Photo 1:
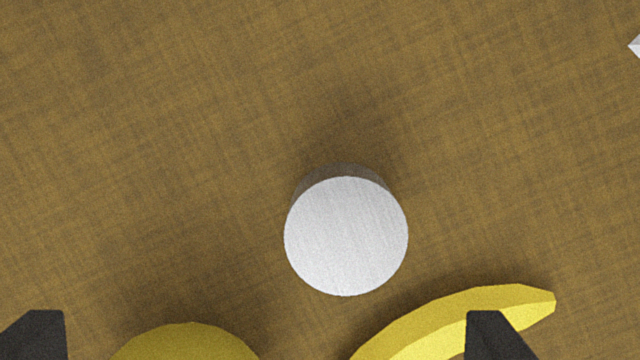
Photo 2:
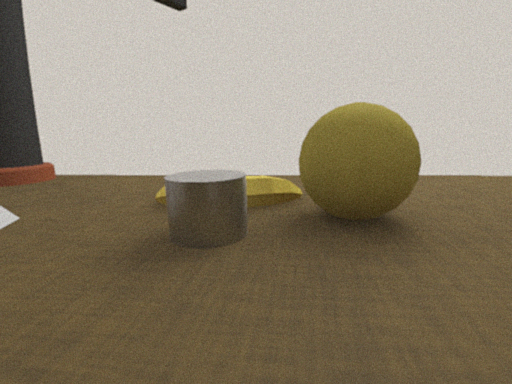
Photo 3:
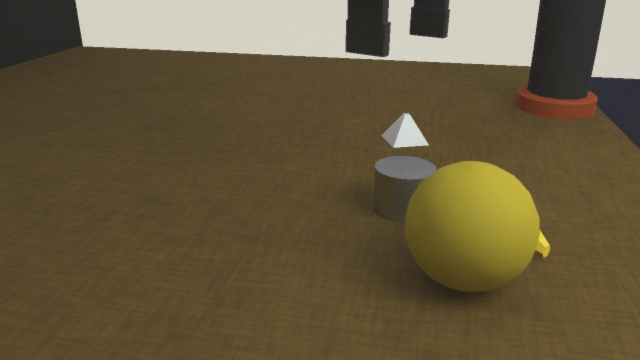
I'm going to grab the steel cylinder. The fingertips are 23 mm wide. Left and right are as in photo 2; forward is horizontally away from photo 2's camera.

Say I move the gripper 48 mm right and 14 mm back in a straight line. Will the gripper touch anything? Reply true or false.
false
